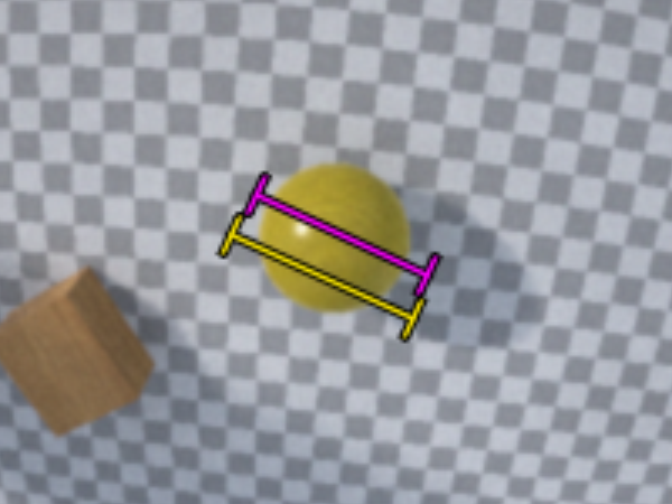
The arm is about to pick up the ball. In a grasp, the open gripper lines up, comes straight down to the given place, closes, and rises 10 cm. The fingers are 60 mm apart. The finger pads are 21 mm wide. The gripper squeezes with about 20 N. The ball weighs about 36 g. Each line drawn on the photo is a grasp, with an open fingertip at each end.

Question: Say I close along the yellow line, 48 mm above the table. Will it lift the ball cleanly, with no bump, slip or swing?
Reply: No
